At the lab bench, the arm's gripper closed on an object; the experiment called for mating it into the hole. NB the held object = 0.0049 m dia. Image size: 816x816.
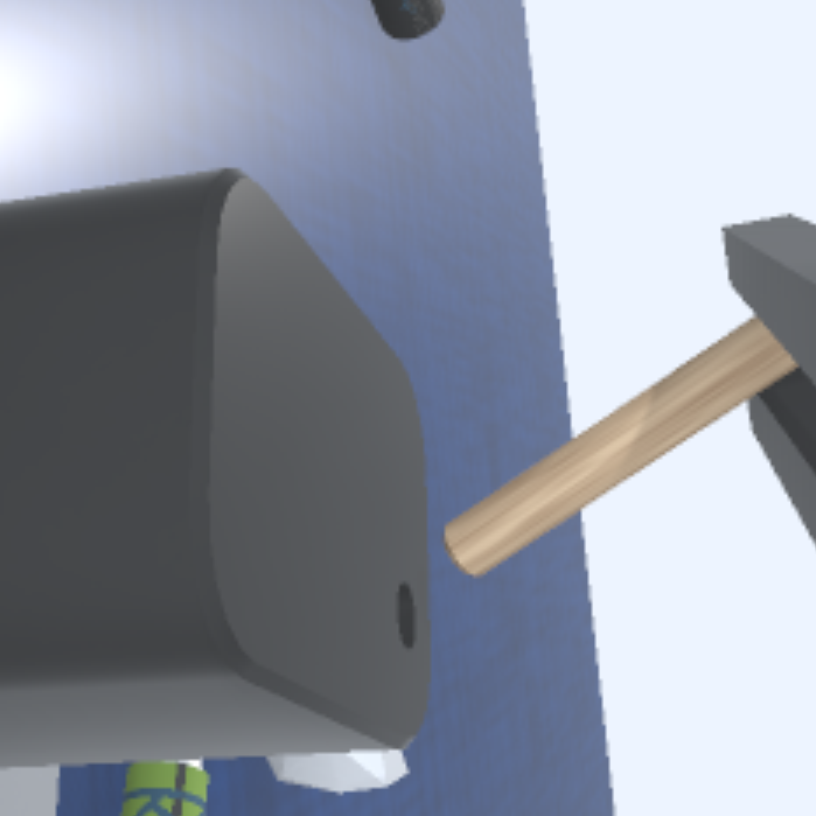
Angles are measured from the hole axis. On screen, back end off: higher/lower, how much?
Higher, 26°
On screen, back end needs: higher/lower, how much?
Lower, 26°
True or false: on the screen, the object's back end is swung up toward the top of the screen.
True
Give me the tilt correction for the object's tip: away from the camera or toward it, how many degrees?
Toward the camera, 11°
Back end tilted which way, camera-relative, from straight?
Toward the camera.
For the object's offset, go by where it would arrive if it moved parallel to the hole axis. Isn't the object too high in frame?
Yes
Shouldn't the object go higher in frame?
No
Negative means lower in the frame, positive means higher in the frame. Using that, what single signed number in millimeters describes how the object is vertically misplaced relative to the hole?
+4.6 mm
